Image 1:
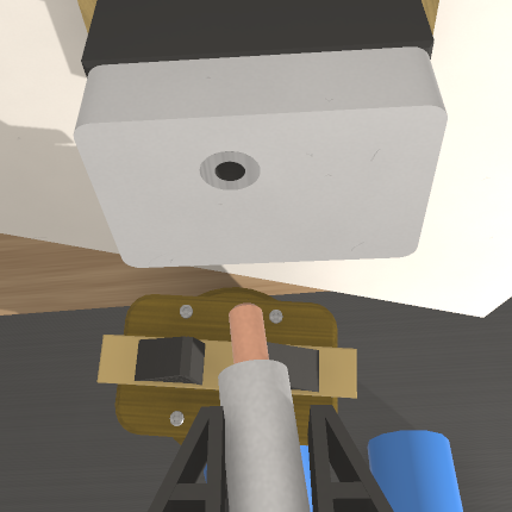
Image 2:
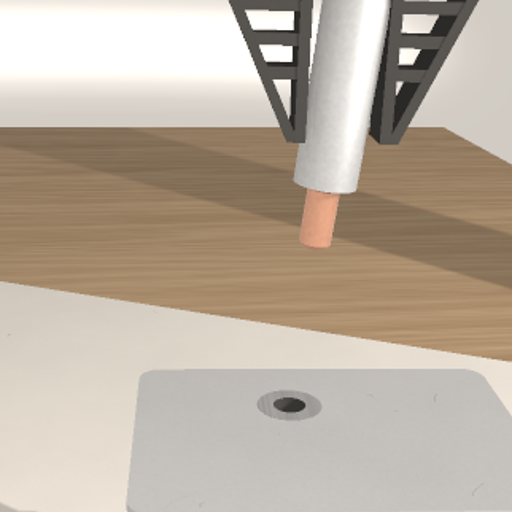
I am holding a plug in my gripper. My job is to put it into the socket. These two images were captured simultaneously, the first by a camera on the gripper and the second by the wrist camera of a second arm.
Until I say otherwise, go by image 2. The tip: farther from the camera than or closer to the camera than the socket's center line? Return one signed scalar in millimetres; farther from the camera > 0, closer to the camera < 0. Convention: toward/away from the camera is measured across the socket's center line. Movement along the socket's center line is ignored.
+1

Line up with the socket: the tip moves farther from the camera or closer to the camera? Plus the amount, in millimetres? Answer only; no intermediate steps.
closer, 1 mm

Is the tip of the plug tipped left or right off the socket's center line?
left

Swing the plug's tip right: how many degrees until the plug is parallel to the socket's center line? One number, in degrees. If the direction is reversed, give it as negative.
+6
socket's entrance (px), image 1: x=230, y=171
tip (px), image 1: x=244, y=308
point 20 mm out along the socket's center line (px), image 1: x=228, y=258
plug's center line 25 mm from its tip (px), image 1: x=265, y=474
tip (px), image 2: x=313, y=246
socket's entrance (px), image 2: x=289, y=405
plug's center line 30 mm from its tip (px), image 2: x=345, y=67
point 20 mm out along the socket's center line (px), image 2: x=294, y=304
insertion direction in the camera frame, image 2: [-0.02, 0.91, 0.42]
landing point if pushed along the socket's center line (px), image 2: x=304, y=402
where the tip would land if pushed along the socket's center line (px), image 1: x=244, y=167

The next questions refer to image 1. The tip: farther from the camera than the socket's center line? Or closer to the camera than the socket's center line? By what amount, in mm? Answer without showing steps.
closer, 1 mm
